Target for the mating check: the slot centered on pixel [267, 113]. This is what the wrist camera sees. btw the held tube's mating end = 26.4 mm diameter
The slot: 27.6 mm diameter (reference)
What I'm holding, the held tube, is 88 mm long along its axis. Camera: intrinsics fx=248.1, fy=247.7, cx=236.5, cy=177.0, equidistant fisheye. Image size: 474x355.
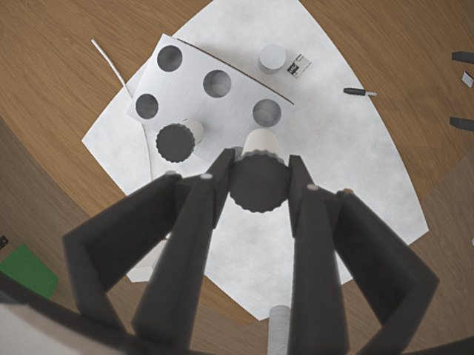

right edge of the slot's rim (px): (281, 113)
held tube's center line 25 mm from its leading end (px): (261, 151)
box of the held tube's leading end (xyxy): [247, 129, 275, 157]
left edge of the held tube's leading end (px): (247, 143)
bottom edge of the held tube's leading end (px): (261, 157)
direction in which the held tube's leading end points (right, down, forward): [0.11, -0.36, 0.93]
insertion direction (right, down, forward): [0.12, -0.37, 0.92]
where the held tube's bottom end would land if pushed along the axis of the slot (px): (262, 135)
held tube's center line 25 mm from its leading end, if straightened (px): (260, 152)
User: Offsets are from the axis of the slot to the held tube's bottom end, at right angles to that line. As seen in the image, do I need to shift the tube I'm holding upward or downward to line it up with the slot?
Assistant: upward
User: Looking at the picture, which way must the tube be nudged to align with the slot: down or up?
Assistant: Up
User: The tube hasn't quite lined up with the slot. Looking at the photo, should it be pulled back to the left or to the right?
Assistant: It should be pulled back to the right.
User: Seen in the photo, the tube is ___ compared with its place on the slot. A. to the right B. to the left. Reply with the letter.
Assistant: B
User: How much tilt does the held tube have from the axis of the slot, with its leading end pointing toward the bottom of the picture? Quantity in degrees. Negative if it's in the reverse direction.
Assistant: 1
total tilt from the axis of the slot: 1 degree
